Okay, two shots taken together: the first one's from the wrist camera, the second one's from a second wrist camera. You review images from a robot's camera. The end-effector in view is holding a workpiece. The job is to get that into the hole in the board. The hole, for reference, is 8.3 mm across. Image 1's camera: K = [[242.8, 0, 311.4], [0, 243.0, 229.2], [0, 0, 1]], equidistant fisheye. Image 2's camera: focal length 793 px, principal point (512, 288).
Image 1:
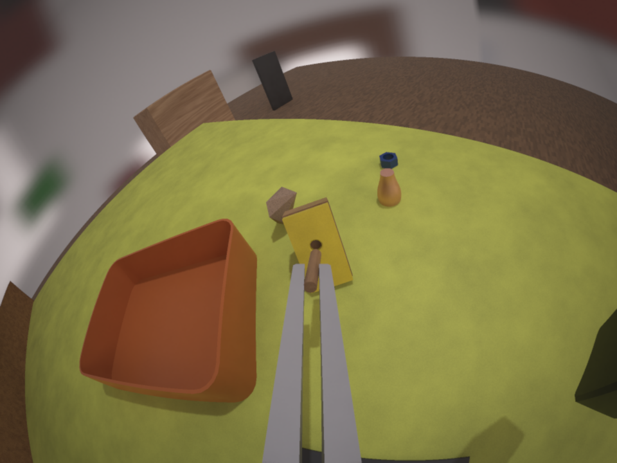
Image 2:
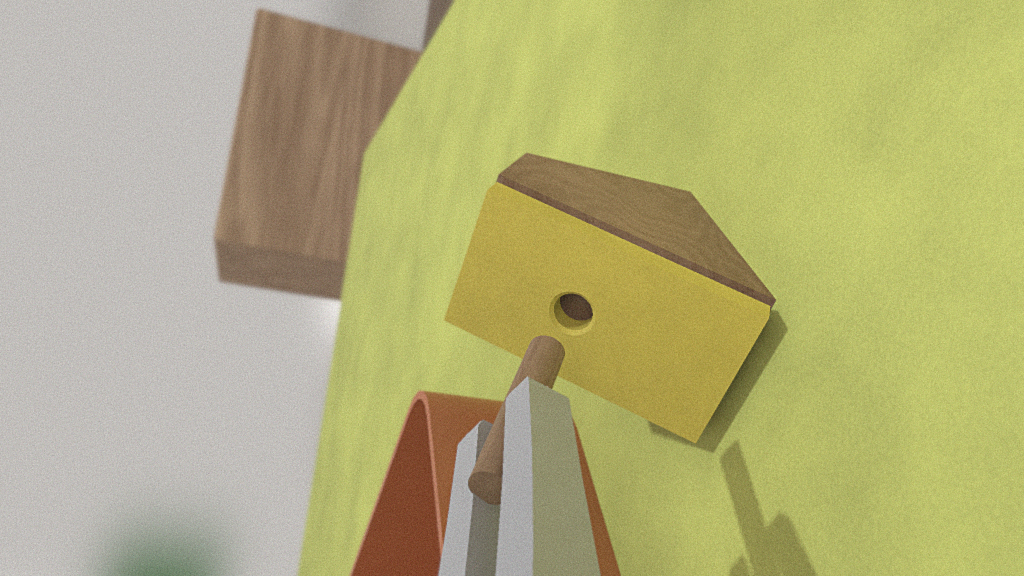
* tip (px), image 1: (315, 254)
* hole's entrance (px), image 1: (315, 246)
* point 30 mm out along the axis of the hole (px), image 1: (316, 262)
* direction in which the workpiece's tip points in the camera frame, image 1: [0.10, -0.38, 0.92]
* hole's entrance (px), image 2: (572, 313)
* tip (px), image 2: (546, 350)
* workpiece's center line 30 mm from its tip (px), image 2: (499, 464)
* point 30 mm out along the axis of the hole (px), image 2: (526, 386)
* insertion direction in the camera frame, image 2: [0.33, -0.39, 0.86]
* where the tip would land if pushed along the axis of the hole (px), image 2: (570, 313)
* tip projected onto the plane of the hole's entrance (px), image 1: (315, 245)
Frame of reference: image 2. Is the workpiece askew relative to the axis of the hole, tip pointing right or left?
left
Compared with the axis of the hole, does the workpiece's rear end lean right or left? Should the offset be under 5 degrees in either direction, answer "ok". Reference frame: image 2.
ok
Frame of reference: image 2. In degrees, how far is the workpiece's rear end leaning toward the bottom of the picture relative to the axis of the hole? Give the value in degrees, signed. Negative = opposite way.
+9
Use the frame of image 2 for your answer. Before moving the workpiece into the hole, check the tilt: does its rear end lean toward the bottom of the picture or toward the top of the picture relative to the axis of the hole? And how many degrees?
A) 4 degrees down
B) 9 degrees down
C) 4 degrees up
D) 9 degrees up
B
